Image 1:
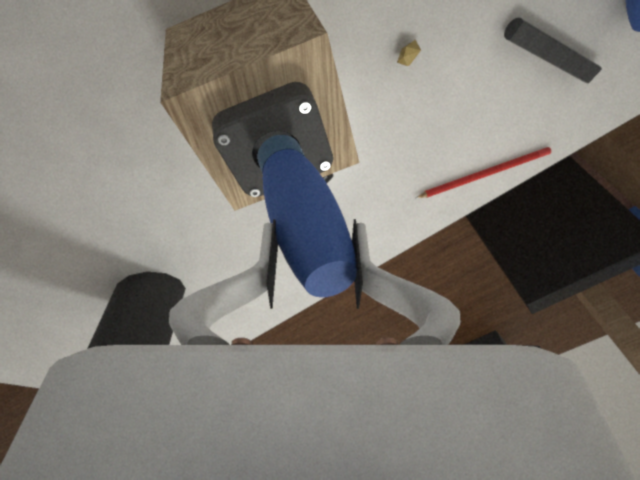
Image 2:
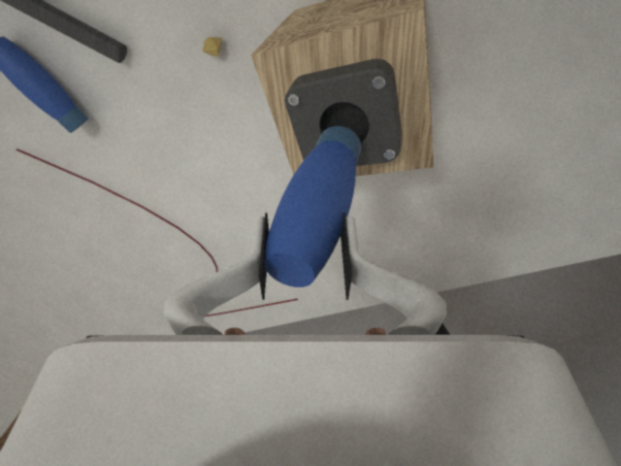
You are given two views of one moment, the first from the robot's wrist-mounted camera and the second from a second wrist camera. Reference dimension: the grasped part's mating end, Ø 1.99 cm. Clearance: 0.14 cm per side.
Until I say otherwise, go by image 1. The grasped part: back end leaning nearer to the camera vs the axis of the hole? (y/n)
Yes

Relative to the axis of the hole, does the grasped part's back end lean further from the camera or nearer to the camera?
Nearer

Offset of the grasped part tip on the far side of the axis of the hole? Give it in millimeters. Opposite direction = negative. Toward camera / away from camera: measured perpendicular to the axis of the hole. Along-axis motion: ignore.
-5

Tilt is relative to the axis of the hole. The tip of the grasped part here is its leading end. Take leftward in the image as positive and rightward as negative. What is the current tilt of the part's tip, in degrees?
4.1°

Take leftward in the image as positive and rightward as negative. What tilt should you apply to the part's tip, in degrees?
-4.1°

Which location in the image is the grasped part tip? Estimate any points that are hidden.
(279, 154)

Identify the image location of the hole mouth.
(276, 152)

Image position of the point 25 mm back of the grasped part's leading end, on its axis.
(292, 187)

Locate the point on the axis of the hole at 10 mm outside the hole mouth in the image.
(280, 165)

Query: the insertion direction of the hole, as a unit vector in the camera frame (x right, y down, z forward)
[-0.22, -0.75, 0.63]

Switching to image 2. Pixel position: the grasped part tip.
(340, 144)

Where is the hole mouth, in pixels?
(343, 126)

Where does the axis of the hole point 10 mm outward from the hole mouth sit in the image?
(340, 137)

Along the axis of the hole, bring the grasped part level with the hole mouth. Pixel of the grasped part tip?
(342, 136)

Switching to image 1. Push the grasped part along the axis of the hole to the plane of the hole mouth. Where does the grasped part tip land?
(276, 143)
